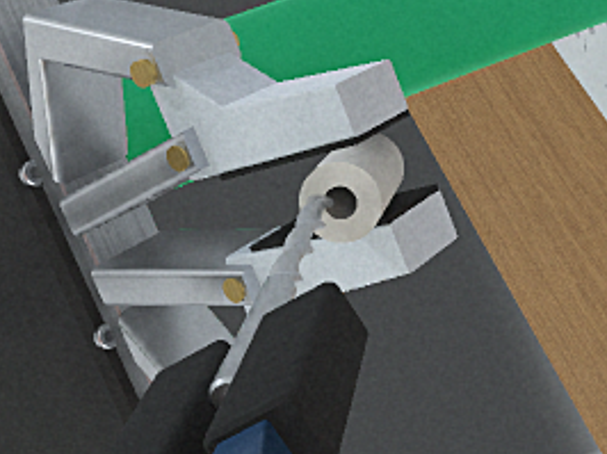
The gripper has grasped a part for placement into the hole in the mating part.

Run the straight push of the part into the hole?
No. Tilt the part's back end 3 degrees left and 4 degrees up in the image, pivoting on its leading end. Shift the part 2.8 mm right. Then slide it straight in.
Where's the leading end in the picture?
(320, 200)
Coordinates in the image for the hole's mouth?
(340, 202)
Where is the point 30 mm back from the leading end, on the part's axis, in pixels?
(285, 276)
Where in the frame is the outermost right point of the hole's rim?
(357, 203)
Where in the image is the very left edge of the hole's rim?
(323, 202)
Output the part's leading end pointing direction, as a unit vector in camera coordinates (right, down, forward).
[0.01, -0.28, 0.96]
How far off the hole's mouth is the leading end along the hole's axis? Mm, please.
0.2 mm
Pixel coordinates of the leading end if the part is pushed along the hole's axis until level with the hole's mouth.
(321, 200)
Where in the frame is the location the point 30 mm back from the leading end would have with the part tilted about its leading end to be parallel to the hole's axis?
(269, 261)
